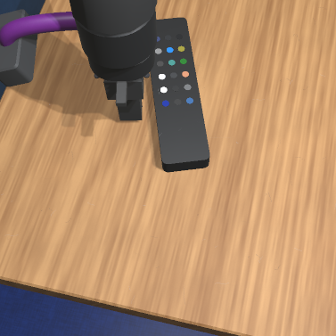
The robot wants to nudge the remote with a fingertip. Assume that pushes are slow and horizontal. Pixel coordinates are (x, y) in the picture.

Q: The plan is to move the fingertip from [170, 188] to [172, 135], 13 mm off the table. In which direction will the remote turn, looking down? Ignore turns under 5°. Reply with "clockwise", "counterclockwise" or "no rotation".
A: no rotation

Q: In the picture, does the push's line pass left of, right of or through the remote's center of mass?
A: Through it

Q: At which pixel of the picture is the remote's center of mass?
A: [175, 90]

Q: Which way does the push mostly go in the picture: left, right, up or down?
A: up
